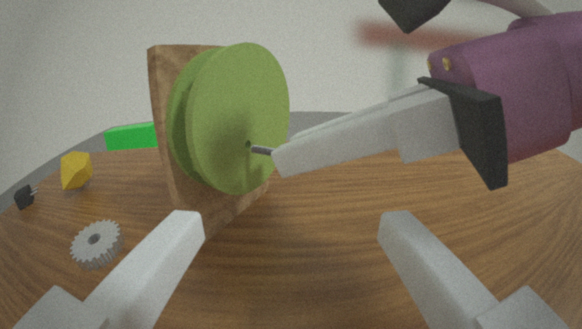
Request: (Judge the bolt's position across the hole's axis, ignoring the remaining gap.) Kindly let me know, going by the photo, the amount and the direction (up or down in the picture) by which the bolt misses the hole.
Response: Down, 1.7 mm

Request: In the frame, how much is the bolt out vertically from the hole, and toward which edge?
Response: 1.7 mm, toward the bottom edge

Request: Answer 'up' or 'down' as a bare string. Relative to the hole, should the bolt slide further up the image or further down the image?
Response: up
